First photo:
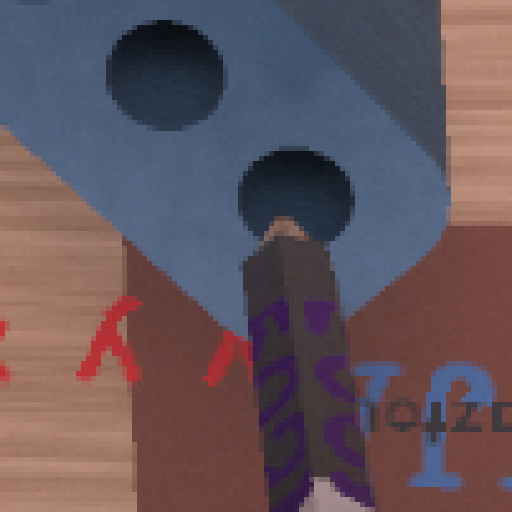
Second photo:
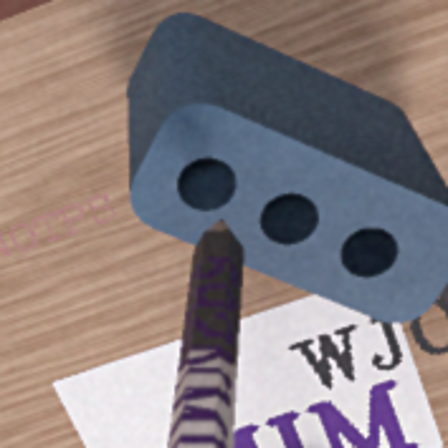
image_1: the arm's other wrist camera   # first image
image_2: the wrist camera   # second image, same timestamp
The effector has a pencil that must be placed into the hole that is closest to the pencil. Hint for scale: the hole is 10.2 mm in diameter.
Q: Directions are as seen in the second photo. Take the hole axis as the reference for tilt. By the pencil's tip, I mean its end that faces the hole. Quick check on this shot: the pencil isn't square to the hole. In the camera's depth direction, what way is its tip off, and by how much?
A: Away from the camera, 2°
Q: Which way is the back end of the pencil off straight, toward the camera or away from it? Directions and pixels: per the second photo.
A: Toward the camera, by 2°.
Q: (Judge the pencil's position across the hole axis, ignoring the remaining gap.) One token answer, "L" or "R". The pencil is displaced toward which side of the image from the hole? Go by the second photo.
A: R
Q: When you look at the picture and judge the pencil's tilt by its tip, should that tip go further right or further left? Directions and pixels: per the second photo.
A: The tip should go further left.
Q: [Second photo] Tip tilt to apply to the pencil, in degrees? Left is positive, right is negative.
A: +7°
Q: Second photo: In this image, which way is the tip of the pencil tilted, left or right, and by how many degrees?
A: Right, 7 degrees
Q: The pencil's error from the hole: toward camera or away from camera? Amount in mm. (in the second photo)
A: Away from camera, 2.6 mm.
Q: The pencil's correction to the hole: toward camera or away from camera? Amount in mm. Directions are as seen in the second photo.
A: Toward camera, 2.6 mm.
